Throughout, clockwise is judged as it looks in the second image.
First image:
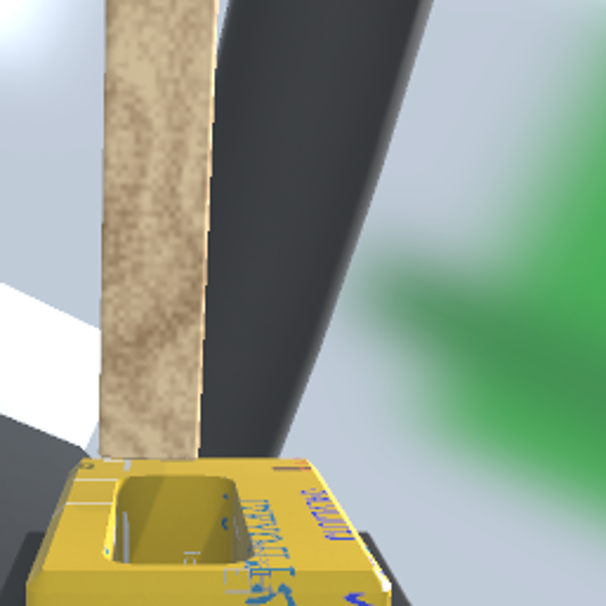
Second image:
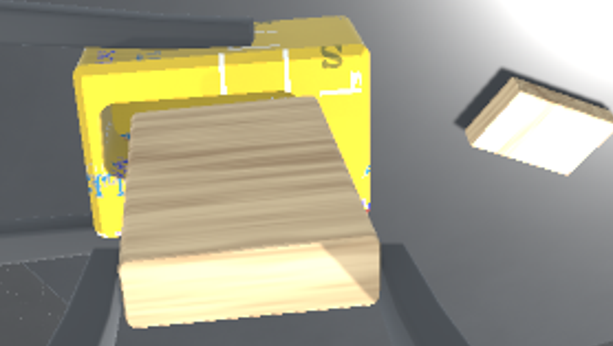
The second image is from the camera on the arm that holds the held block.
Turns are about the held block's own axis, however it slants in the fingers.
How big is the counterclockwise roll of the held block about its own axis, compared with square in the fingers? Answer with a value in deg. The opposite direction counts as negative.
+4
